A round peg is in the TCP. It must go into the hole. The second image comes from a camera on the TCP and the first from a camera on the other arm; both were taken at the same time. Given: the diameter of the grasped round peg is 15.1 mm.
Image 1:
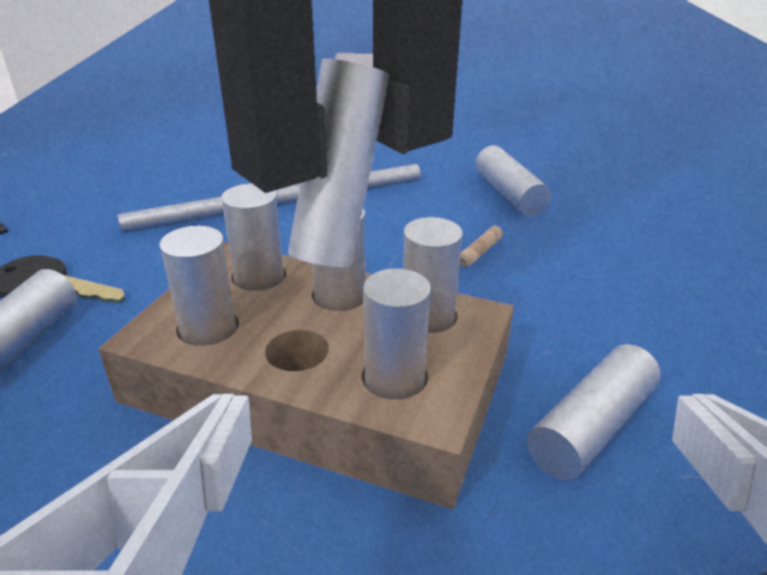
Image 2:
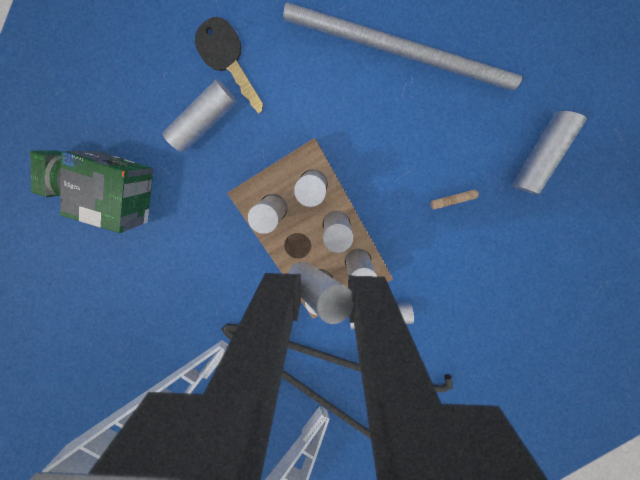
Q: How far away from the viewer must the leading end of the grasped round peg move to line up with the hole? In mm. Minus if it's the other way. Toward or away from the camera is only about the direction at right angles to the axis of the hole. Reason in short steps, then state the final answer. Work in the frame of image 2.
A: Image 2: tip at [301, 275], hole at [297, 245]
Image 1: tip at [320, 258], hole at [297, 349]
Let g be the gap along the axis, d the offset away from image 2's camera, and s the offset to the right in image 2
s ≈ 6.3 mm
In image 2 it looks 14.4 mm out along the axis: 0.35 g + 0.94 d - 0.05 s = 14.4
In image 1 it looks 20.7 mm out along the axis: 0.77 g - 0.62 d + 0.15 s = 20.7
Solving: g = 29.4 mm, d = 4.7 mm
Final answer: -4.7
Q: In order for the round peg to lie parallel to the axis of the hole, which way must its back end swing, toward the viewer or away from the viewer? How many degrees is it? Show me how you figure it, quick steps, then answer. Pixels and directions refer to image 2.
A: Tip at [301, 275]
30 mm back along its center line: [322, 293]
If it were straight, that would be at [294, 307]
The difference has a component of 16.9 px toward the viewer
At about 2.1 px/mm, that's 16.9 / 2.1 = 8.0 mm
Its back end leans asin(8.0 / 30) = 15° that way, so its tip points away from the viewer
Final answer: Away, 15°
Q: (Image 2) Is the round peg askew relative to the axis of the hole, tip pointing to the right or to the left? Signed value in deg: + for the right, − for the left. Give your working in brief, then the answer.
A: Tip at [301, 275]
30 mm back along its center line: [322, 293]
If it were straight, that would be at [294, 307]
The difference has a component of 23.4 px to the right
At about 2.38 px/mm, that's 23.4 / 2.38 = 9.8 mm
Its back end leans asin(9.8 / 30) = 19° that way, so its tip points to the left
Final answer: -19
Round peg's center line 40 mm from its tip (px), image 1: [352, 84]
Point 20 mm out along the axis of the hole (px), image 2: [293, 258]
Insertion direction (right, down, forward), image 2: [0.03, -0.31, 0.95]
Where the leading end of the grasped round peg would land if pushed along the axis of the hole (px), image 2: [305, 255]
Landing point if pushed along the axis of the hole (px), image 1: [325, 354]
